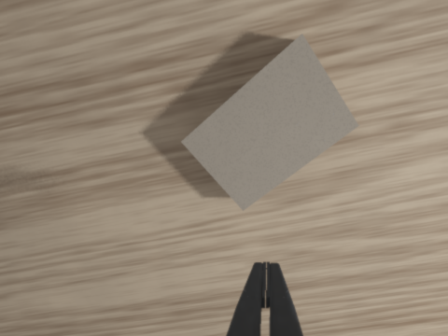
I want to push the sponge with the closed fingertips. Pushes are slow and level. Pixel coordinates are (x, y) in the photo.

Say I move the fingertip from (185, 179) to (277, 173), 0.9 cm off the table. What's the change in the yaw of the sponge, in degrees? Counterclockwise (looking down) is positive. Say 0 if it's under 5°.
33
